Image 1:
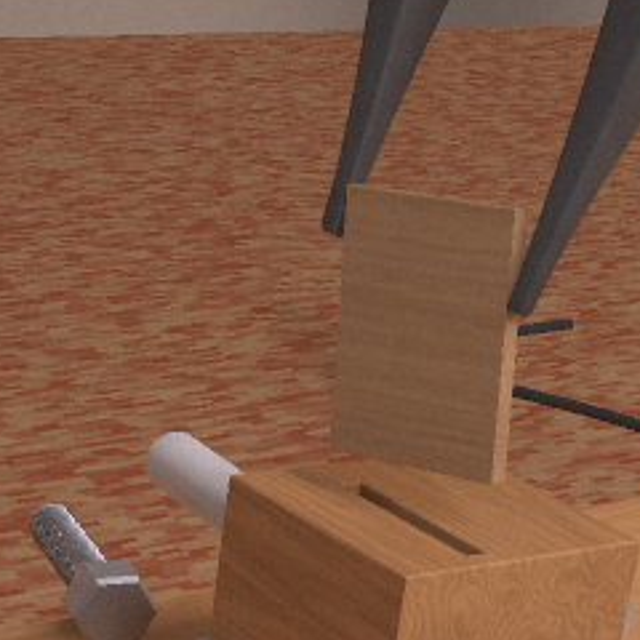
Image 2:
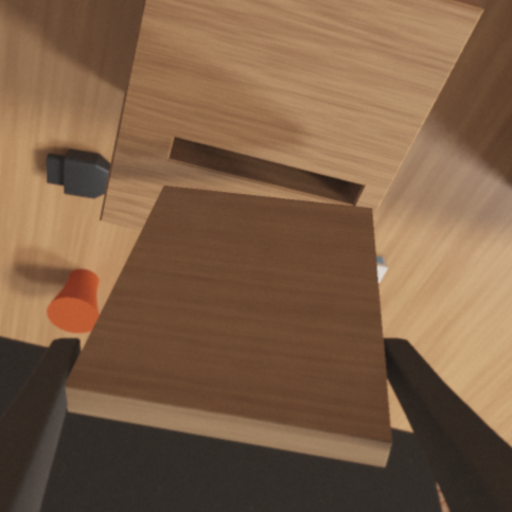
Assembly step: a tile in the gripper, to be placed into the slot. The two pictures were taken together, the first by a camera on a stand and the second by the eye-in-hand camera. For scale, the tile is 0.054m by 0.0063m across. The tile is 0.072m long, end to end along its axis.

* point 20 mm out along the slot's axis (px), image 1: x=423, y=448
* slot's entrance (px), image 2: x=266, y=172
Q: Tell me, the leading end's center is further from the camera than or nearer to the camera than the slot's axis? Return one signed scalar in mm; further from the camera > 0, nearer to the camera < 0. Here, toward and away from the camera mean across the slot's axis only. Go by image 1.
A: -0.5
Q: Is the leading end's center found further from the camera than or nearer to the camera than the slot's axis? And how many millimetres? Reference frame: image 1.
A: 0.5 mm nearer
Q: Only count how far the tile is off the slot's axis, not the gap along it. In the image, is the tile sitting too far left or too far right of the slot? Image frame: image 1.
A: Left
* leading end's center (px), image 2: x=264, y=206
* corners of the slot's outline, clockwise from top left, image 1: x=341, y=484, x=360, y=481, x=486, y=551, x=467, y=554
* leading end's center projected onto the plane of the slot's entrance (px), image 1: x=407, y=517
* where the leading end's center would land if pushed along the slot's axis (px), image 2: x=262, y=176
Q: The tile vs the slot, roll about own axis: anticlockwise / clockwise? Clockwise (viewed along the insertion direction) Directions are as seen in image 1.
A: anticlockwise
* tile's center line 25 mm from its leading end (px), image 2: x=253, y=261
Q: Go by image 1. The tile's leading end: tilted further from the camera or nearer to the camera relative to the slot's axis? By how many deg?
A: 7 deg nearer
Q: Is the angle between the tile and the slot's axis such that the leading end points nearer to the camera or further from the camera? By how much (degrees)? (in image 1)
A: 7 deg nearer
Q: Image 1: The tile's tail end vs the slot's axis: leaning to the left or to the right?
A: left
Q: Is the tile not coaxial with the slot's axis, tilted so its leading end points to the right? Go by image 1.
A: yes
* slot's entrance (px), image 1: x=412, y=517
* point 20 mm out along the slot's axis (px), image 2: x=268, y=213
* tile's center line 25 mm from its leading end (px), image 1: x=422, y=374
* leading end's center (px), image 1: x=415, y=465
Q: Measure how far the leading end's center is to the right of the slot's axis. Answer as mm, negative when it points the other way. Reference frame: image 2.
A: -1.0
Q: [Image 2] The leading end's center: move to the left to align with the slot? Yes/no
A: no
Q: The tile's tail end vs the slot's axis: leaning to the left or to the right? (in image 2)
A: left
